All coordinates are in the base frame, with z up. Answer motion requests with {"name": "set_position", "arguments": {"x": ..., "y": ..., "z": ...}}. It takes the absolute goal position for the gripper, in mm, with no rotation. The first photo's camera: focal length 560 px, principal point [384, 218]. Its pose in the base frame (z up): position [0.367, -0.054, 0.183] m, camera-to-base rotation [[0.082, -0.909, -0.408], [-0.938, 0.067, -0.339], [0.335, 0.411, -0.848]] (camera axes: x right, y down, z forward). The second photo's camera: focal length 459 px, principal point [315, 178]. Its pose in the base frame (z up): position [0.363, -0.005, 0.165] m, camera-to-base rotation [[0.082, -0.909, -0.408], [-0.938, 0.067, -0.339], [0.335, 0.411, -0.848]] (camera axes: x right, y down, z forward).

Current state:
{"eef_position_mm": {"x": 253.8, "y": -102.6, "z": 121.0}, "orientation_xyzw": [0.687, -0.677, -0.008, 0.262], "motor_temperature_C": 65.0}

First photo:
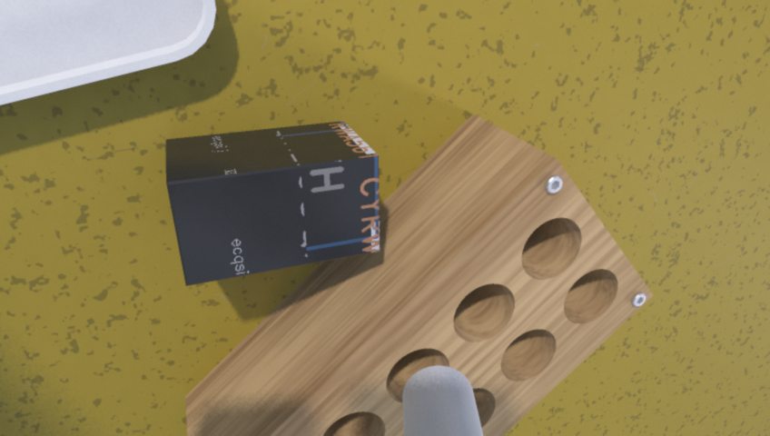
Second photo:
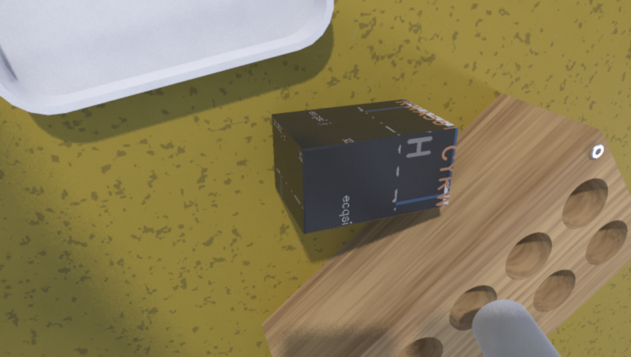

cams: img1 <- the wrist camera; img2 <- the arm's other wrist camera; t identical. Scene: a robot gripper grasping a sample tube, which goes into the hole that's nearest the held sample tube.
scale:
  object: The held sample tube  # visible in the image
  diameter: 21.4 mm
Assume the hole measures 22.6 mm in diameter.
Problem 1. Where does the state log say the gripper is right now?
{"x": 253.8, "y": -102.6, "z": 121.0}
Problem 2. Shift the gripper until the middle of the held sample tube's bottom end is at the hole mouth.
{"name": "set_position", "arguments": {"x": 248.8, "y": -102.8, "z": 106.7}}
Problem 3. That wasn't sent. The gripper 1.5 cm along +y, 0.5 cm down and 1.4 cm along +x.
{"name": "set_position", "arguments": {"x": 267.8, "y": -87.6, "z": 116.0}}
